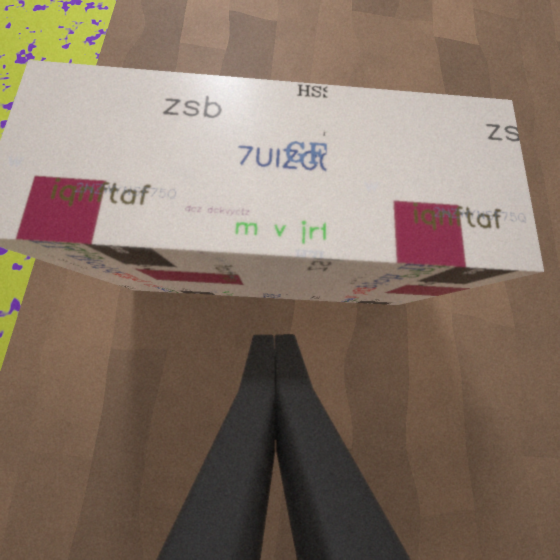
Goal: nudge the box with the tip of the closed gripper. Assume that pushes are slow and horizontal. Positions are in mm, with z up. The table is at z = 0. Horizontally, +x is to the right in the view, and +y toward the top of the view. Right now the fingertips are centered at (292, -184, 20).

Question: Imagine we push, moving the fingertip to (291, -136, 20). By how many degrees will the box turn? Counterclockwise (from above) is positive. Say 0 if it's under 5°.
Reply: 0
